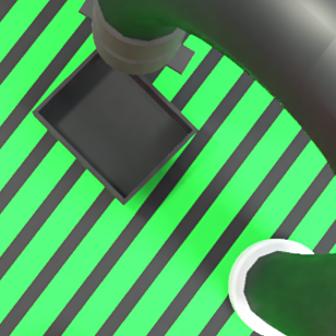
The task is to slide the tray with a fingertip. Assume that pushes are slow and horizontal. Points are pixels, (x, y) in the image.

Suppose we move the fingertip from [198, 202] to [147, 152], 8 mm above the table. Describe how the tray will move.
It slides along with almost no turn.
